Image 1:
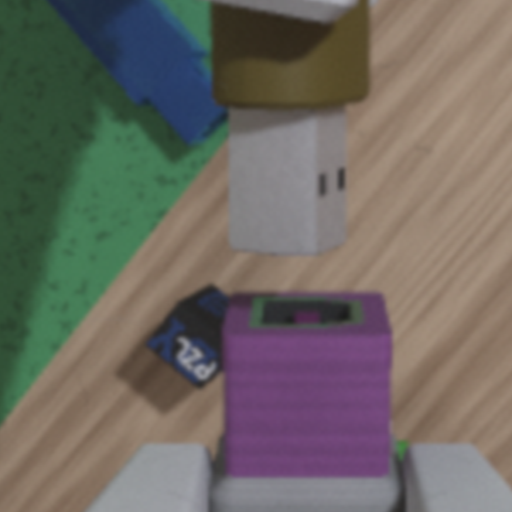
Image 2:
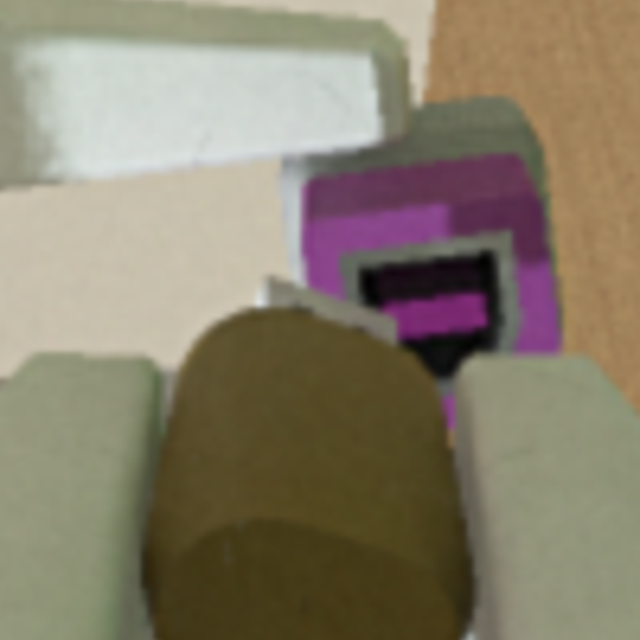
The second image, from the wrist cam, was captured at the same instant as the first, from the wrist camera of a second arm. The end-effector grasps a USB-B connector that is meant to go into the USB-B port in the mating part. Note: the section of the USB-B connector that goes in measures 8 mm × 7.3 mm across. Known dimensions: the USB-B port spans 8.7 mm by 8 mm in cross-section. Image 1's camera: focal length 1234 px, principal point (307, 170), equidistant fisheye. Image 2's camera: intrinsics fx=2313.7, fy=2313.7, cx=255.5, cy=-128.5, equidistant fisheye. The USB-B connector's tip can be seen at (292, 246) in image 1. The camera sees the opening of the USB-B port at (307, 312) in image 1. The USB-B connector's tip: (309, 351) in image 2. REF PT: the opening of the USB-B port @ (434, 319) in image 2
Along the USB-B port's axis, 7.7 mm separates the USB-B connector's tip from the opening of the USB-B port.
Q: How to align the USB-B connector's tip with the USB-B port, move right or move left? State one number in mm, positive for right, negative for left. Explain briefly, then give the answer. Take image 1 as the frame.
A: Tip at (292, 246), USB-B port at (307, 312)
Gap along the axis ≈ 7.7 mm
Pushed straight in, it lands at (292, 335)
Its miss has a component of 14.7 px left
Scale that way ≈ 11.47 px/mm
Offset = 14.7 / 11.47 = 1.3 mm
Final answer: 1.3

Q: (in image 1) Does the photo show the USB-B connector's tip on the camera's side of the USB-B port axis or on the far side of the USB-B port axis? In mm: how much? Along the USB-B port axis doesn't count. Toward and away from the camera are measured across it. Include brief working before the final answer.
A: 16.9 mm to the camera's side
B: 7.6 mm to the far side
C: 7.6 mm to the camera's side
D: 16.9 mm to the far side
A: Image 1: tip at (292, 246), USB-B port at (307, 312)
Image 2: tip at (309, 351), USB-B port at (434, 319)
Let g be the gap along the axis, d the offset away from image 1's camera, and s the offset to the right in image 1
s ≈ -1.3 mm
In image 1 it looks 5.5 mm out along the axis: 0.97 g + 0.26 d = 5.5
In image 2 it looks -7.5 mm across the axis (right is positive): 1.0 d - 0.06 s = -7.5
Solving: g = 7.7 mm, d = -7.6 mm
Final answer: C

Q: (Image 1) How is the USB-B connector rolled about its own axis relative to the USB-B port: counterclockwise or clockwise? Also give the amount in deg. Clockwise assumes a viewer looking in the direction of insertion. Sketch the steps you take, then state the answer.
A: Across its tip, its midline runs from (254, 242) to (331, 250)
Matched to the USB-B port, that would run from (248, 246) to (336, 246)
So it's rolled about 27° clockwise
Final answer: Clockwise, 27°
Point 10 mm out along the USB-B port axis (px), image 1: (307, 203)
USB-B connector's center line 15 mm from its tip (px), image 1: (291, 65)
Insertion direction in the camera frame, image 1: [0.00, 0.99, 0.15]
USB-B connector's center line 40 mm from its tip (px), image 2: (308, 612)
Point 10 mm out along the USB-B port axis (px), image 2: (443, 365)
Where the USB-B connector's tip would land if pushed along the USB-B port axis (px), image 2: (309, 316)
